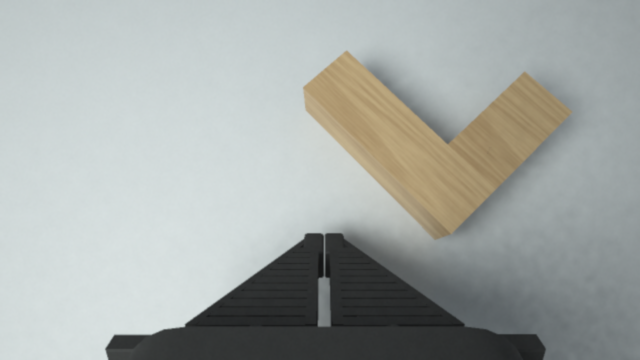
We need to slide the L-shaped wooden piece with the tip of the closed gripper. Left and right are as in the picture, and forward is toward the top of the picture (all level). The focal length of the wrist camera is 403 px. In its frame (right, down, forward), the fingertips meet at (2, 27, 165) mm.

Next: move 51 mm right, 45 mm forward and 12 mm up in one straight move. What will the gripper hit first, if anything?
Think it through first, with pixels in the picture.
Path of the gripper's tip: (324, 245) to (448, 129)
Height above the table: 15 mm to 27 mm
After 31 mm, a finger hits the L-shaped wooden piece at (399, 182).
Answer: The L-shaped wooden piece
